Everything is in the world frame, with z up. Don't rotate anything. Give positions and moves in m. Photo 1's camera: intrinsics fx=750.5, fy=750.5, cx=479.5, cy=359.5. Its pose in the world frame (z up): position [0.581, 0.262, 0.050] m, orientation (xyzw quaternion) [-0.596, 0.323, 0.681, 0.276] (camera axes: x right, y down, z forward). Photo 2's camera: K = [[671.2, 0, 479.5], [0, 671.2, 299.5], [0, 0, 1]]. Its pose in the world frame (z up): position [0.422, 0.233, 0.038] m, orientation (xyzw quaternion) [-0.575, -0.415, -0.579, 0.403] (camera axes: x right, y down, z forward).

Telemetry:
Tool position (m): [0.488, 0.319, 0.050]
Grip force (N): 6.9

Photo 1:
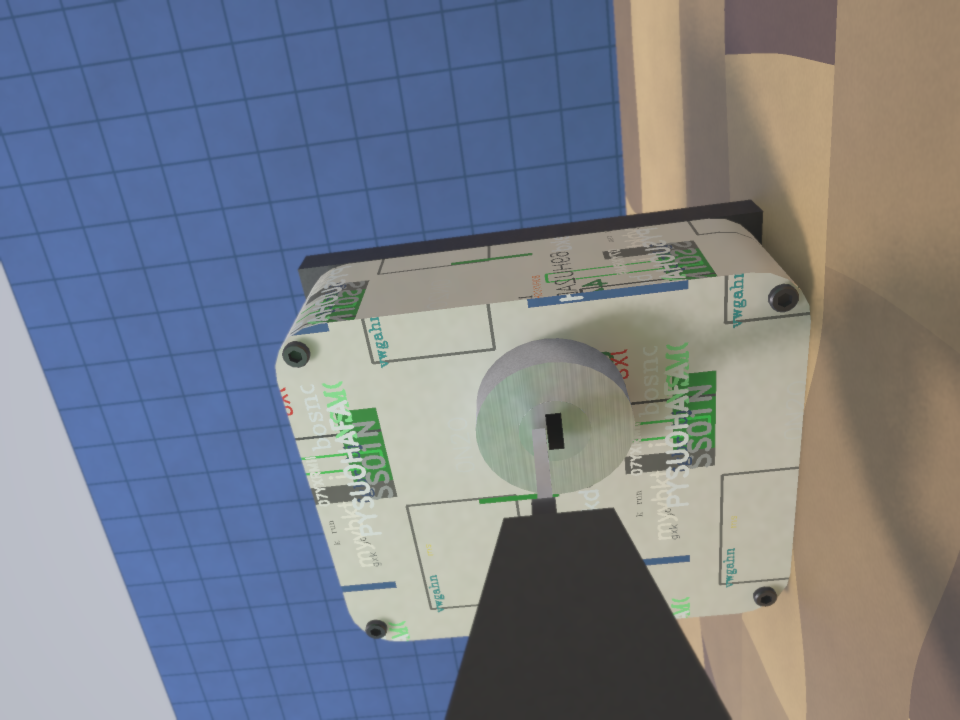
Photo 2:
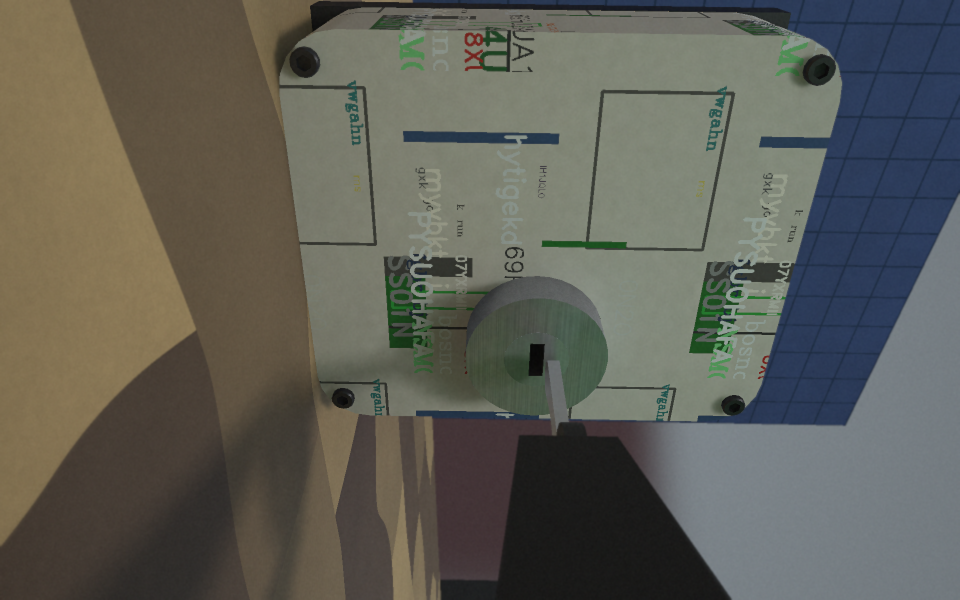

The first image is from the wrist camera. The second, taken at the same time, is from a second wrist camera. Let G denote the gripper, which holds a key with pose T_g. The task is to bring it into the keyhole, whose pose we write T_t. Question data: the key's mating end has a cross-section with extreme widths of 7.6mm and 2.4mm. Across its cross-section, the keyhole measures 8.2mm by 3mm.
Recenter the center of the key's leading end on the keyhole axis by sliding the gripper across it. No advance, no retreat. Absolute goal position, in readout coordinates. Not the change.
[0.487, 0.319, 0.047]
